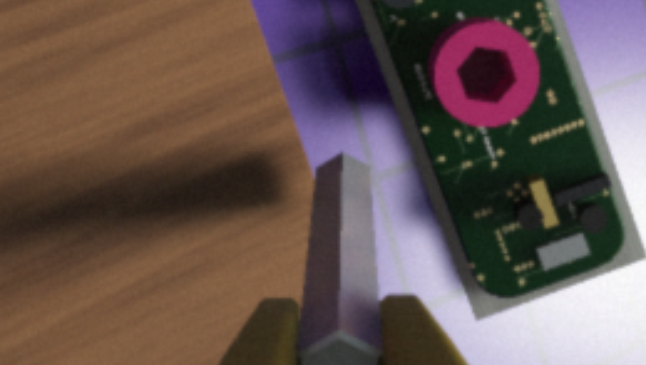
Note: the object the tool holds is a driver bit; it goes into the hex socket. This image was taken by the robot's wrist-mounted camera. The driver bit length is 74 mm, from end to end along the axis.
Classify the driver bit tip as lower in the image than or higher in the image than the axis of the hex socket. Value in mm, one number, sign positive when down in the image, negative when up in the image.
15
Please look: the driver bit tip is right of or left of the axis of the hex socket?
Left
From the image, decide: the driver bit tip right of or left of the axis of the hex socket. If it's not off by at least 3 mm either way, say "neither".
Left
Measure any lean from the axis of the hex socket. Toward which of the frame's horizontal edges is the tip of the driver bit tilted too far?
Toward the top edge
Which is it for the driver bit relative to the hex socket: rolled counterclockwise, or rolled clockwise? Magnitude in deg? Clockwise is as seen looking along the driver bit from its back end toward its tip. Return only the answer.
Clockwise, 19°
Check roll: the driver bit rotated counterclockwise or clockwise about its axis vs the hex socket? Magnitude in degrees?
Clockwise, 19°
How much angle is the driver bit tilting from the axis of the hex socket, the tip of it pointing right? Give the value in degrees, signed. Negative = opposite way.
1
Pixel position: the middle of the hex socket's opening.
[486, 75]
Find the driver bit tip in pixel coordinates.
[343, 180]
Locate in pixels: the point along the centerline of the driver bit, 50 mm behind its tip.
[341, 293]
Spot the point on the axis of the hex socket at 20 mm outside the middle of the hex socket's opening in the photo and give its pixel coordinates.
[503, 90]
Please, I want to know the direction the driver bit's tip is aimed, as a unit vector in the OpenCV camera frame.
[0.00, -0.18, 0.98]
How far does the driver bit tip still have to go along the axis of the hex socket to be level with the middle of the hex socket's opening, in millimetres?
Hard to tell from nearly end-on: roughly 9 to 30 mm. A look from the side would settle it.
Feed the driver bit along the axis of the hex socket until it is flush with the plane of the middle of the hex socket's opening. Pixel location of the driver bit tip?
[342, 163]
